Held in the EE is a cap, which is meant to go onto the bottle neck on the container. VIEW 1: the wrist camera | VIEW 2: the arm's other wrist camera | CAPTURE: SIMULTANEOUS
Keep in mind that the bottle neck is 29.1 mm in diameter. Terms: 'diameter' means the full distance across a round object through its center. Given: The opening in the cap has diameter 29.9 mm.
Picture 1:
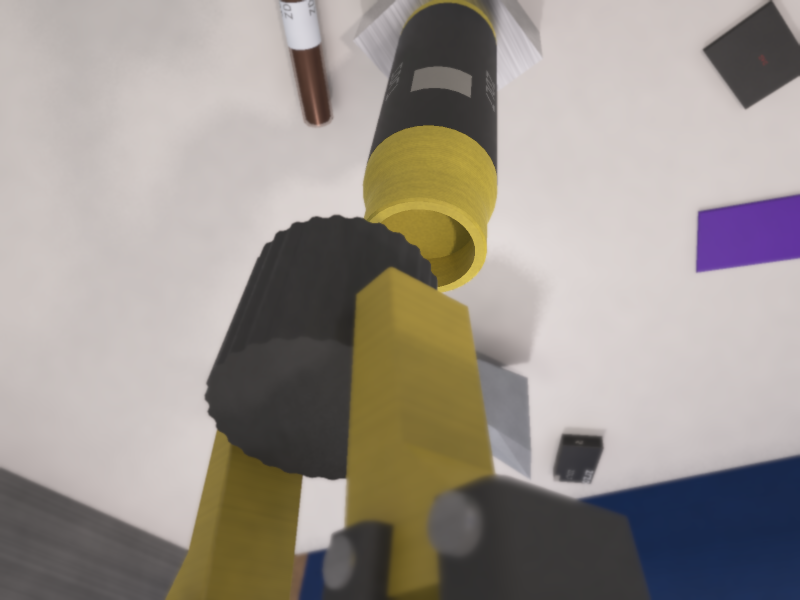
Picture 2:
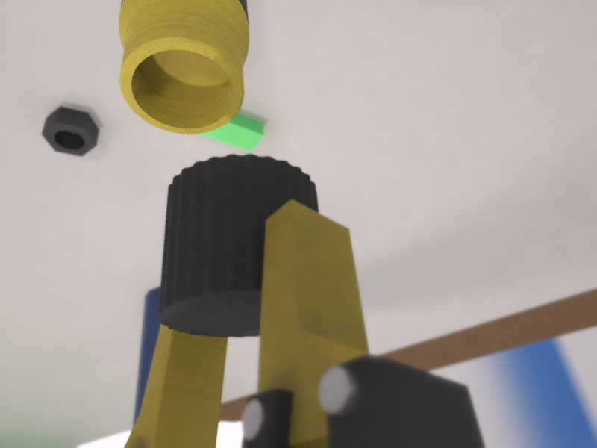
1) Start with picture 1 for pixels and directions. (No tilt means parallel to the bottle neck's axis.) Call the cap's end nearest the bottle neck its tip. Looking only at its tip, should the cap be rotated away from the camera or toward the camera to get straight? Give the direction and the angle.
Toward the camera, 5.7°

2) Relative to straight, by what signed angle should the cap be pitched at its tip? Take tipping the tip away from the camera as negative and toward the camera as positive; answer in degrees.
+5.7°

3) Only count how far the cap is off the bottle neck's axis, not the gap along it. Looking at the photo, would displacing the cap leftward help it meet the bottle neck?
No

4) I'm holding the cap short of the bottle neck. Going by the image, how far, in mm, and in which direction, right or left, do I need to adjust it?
13.7 mm, right

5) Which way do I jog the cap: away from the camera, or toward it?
away

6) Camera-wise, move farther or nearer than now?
Farther

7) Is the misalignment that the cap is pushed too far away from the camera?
No
